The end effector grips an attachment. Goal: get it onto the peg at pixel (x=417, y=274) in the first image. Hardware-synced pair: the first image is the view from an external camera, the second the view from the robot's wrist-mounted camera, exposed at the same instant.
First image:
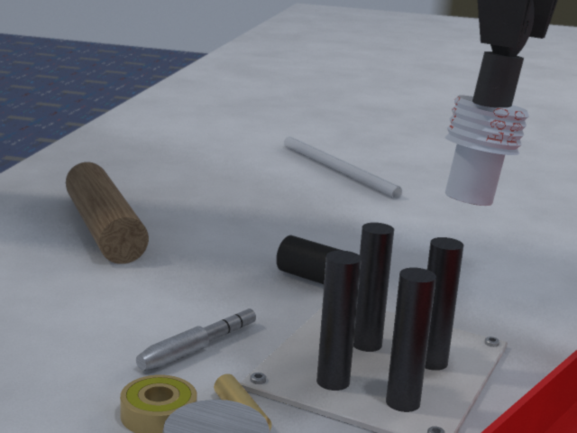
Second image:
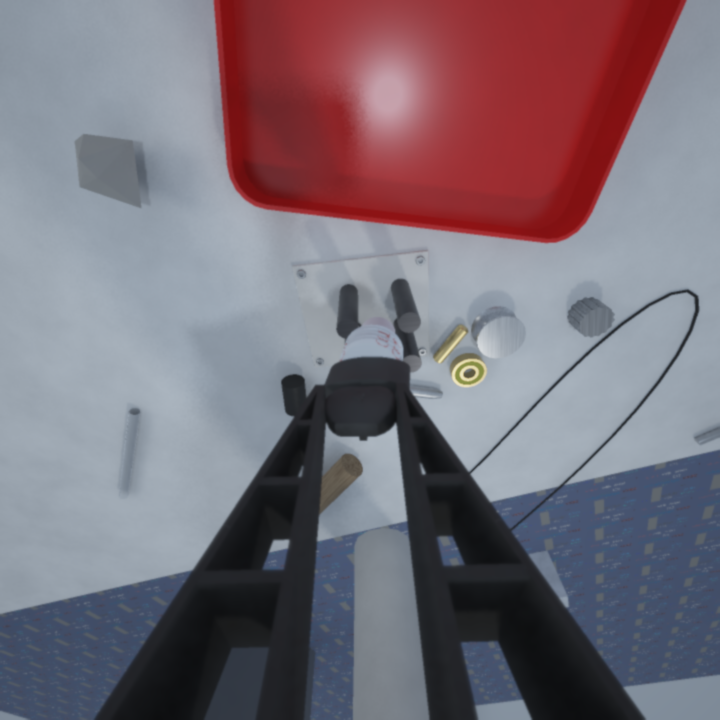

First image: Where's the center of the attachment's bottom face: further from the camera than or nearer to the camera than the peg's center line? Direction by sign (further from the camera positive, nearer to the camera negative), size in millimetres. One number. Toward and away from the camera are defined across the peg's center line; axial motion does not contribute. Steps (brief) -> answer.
The first image: leading end at (468, 198), peg at (417, 274)
The second image: leading end at (377, 332), peg at (409, 322)
Let g be the gap along the axis, d the offset away from the first image's camera, and s the offset to the right in the first image
s ≈ 14.1 mm
In the first image it looks 28.8 mm out along the axis: 0.92 g + 0.39 d - 0.01 s = 28.8
In the second image it looks -16.1 mm across the axis (right is positive): -1.0 d - 0.06 s = -16.1
Solving: g = 25.0 mm, d = 15.3 mm
=> 15.3
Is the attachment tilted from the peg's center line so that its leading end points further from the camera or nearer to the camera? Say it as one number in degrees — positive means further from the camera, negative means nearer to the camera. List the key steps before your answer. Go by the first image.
If it were straight, the attachment would be seen about 72° from end-on
It's seen about 79° from end-on
Its back end leans 79 - 72 = 7° further from the camera, so its leading end points nearer to the camera
=> -7
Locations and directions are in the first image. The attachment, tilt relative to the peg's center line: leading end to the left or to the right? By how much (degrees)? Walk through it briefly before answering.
Leading end at (468, 198)
50 mm back along its center line: (503, 57)
If it were straight, that would be at (487, 57)
The difference has a component of 16.9 px to the right
At about 3.04 px/mm, that's 16.9 / 3.04 = 5.6 mm
Its back end leans asin(5.6 / 50) = 6° that way, so its leading end points to the left
=> left, 6°
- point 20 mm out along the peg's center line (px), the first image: (424, 221)
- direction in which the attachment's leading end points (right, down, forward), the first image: [-0.19, 0.95, 0.26]
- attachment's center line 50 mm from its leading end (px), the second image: (365, 390)
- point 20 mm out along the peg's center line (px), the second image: (414, 341)
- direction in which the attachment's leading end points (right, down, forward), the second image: [0.13, -0.50, 0.86]
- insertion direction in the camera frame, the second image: [-0.02, -0.56, 0.83]
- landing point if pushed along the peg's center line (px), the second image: (375, 310)
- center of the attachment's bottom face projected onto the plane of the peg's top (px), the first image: (459, 263)
